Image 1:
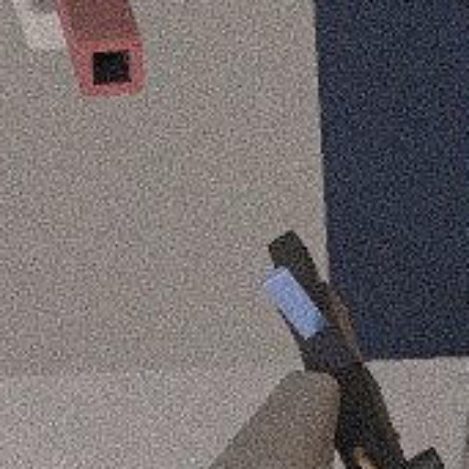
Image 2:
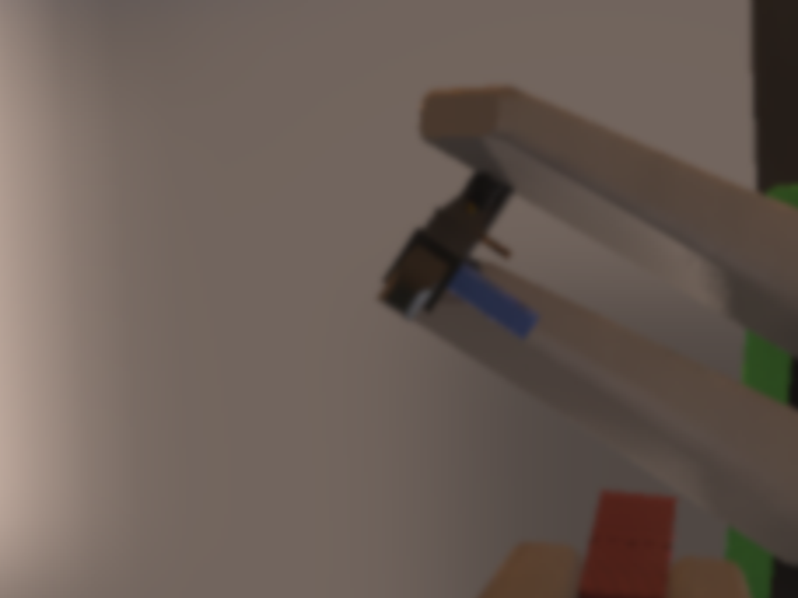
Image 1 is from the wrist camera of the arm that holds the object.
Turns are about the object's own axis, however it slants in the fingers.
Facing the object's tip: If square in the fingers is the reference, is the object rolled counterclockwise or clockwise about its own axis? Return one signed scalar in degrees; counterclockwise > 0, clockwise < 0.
-30
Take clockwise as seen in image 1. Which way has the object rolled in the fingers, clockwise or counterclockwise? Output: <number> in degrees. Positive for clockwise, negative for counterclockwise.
-30
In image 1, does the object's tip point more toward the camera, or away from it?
away
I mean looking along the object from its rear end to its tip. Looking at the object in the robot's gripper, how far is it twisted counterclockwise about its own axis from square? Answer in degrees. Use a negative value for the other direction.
30
